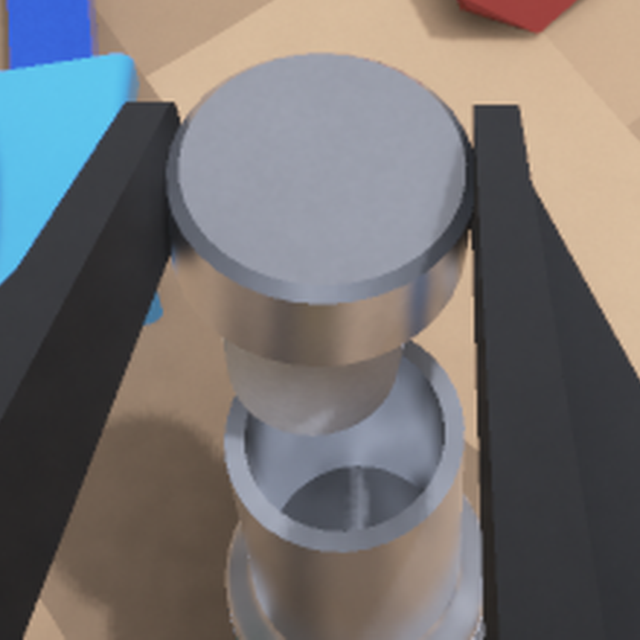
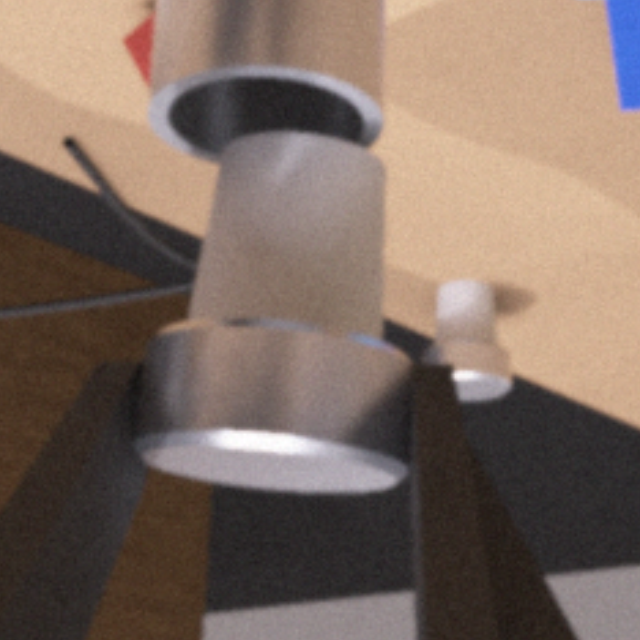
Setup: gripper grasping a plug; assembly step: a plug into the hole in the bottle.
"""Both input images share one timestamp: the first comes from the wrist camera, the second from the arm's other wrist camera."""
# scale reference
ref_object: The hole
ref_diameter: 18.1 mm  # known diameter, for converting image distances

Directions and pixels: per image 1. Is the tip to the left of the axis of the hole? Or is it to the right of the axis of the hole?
left
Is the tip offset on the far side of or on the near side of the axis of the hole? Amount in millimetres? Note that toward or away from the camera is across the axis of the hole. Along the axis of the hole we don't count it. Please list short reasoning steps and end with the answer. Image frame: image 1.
Image 1: tip at [313, 356], hole at [344, 432]
Image 2: tip at [304, 164], hole at [266, 122]
Let g be the gap along the axis, d the offset away from image 1's camera, and s the offset to the right in image 1
s ≈ -2.1 mm
In image 1 it looks 7.0 mm out along the axis: 0.41 g + 0.91 d + 0.02 s = 7.0
In image 2 it looks 3.8 mm out along the axis: 0.9 g + 0.43 d + 0.11 s = 3.8
Solving: g = 1.0 mm, d = 7.3 mm
=> far side, 7.3 mm
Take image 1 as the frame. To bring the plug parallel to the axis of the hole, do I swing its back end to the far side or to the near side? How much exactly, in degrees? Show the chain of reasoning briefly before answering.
Tip at [313, 356]
20 mm back along its center line: [320, 232]
If it were straight, that would be at [300, 245]
The difference has a component of 12.0 px to the far side
At about 10.43 px/mm, that's 12.0 / 10.43 = 1.2 mm
Its back end leans asin(1.2 / 20) = 3° that way, so its tip points to the near side
=> near side, 3 degrees
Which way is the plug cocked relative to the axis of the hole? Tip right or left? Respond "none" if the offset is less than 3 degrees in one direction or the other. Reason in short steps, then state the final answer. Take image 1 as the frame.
Tip at [313, 356]
20 mm back along its center line: [320, 232]
If it were straight, that would be at [300, 245]
The difference has a component of 21.1 px right
At about 12.06 px/mm, that's 21.1 / 12.06 = 1.7 mm
Its back end leans asin(1.7 / 20) = 5° that way, so its tip points left
=> left
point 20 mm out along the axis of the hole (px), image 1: [335, 327]
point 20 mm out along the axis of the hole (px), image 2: [257, 328]
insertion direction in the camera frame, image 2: [0.00, -0.92, 0.39]
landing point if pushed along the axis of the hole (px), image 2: [304, 154]
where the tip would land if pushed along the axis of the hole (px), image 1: [314, 361]
